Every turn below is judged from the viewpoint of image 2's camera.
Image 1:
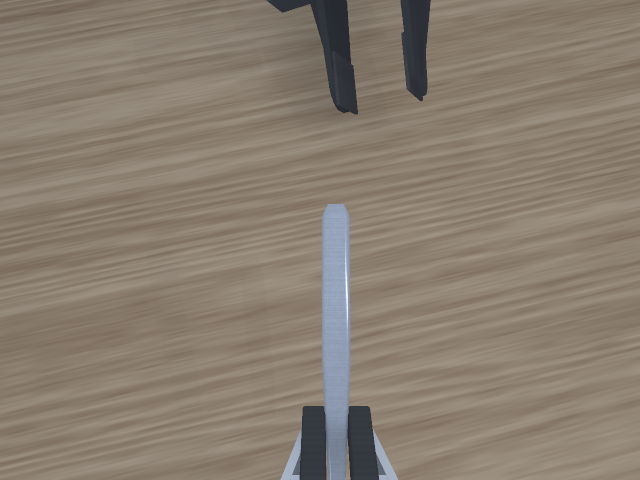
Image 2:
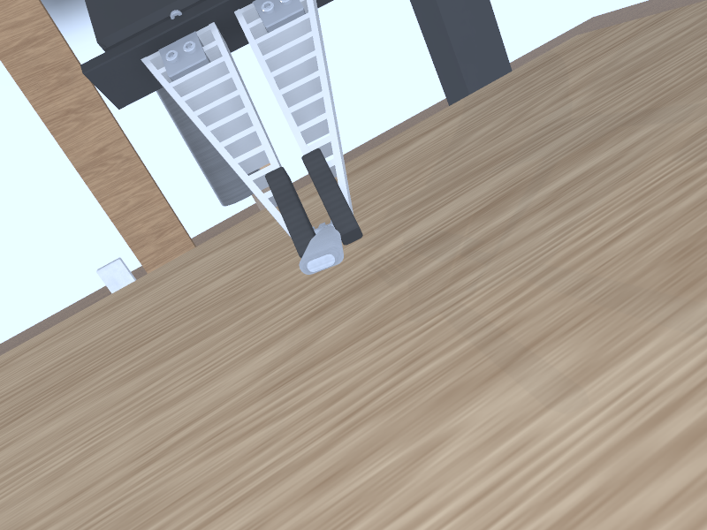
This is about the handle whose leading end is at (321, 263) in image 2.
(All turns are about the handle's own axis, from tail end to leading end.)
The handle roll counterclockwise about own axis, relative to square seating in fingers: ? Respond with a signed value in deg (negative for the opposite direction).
-6
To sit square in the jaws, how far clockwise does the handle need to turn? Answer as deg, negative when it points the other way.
-6
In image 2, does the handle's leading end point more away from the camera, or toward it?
toward
